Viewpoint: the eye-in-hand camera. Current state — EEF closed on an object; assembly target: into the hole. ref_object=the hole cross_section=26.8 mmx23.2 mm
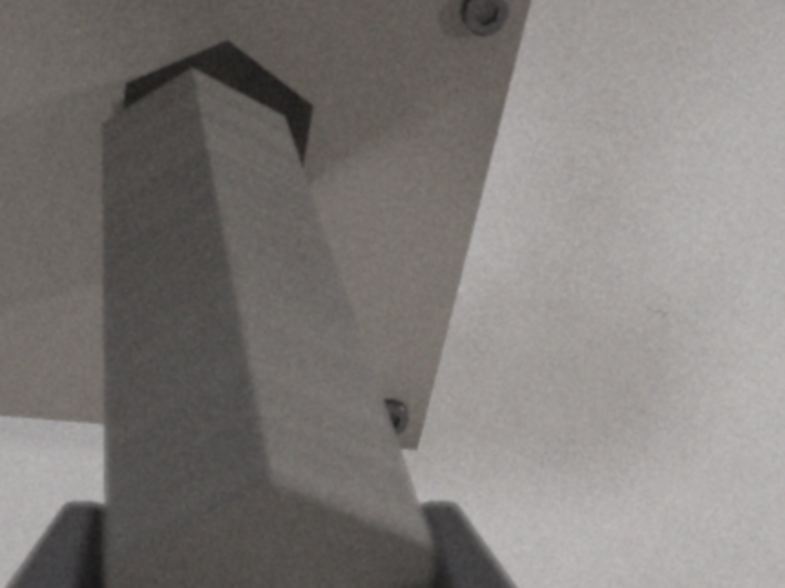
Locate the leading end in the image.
[195, 169]
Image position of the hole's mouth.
[213, 147]
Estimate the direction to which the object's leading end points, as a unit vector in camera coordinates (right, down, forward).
[-0.11, -0.55, 0.83]
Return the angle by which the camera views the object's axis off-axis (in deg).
22
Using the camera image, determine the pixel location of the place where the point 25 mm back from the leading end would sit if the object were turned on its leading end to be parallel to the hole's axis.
[202, 256]
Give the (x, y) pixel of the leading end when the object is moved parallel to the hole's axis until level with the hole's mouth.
[194, 159]
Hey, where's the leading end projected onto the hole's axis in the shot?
[214, 157]
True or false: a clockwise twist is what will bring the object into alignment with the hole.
True
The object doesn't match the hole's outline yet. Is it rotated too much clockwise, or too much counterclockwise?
It's rotated too much counterclockwise.
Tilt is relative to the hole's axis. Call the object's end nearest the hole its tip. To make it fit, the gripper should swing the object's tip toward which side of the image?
Right
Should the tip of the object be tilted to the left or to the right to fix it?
The tip should be tilted to the right.
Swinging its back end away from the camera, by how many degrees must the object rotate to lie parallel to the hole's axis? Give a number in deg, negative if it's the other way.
-1
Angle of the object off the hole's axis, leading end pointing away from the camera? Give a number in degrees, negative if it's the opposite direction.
-1
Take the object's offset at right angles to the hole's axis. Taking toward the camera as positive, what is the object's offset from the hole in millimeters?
-1.4 mm
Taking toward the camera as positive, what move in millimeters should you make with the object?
1.4 mm
